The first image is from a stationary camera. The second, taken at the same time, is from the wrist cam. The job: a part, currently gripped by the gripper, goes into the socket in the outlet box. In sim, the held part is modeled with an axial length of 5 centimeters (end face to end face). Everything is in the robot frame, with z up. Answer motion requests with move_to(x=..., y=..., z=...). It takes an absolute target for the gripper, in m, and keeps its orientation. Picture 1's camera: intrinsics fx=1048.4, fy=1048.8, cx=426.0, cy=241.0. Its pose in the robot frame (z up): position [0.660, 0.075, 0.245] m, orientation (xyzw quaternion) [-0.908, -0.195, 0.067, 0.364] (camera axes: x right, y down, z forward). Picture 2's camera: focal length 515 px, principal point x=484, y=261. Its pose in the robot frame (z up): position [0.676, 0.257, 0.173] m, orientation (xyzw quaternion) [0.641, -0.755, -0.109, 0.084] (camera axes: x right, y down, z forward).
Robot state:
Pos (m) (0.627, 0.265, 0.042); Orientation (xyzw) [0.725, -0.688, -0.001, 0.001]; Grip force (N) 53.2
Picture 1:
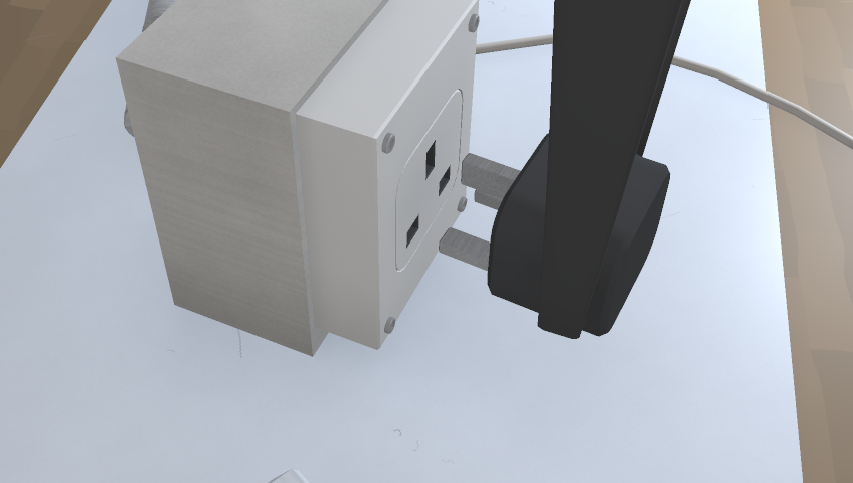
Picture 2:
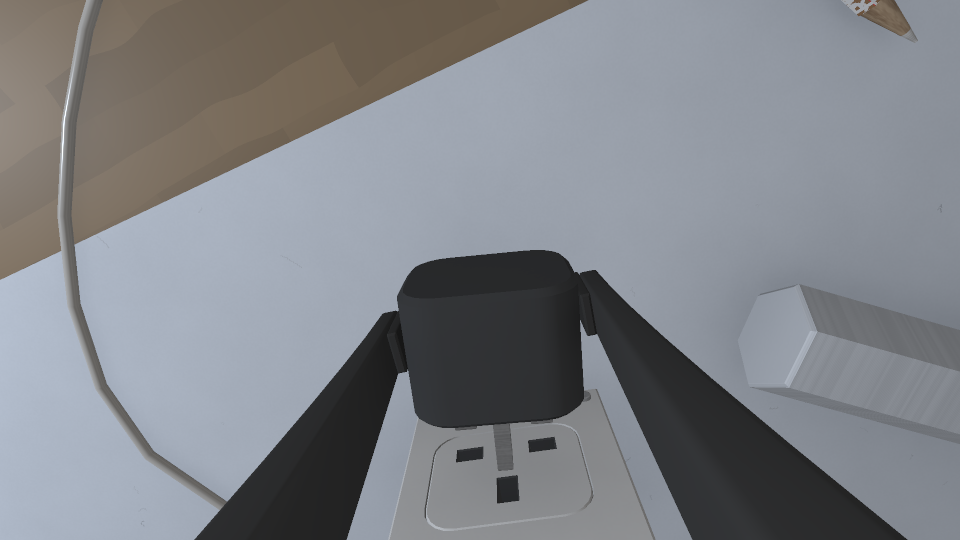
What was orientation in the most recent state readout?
[0.725, -0.688, -0.001, 0.001]

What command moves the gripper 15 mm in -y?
move_to(x=0.627, y=0.250, z=0.042)

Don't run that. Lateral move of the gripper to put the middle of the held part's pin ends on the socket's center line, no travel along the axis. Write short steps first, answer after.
Now at (0.627, 0.265, 0.042)
Move by (0.000, 0.001, -0.002)
x: 0.627 + 0.000 = 0.627
y: 0.265 + 0.001 = 0.266
z: 0.042 - 0.002 = 0.040
So: move_to(x=0.627, y=0.266, z=0.040)
